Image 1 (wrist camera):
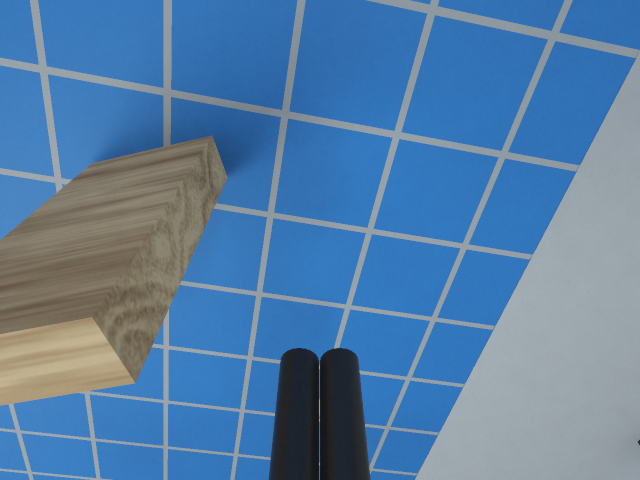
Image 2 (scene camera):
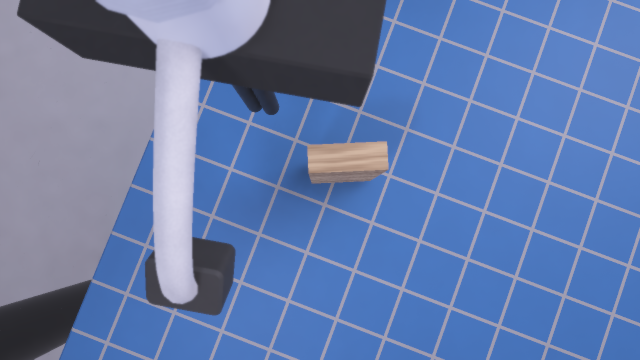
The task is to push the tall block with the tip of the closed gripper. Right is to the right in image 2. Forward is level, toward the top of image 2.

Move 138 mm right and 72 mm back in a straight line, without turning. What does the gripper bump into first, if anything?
The tall block
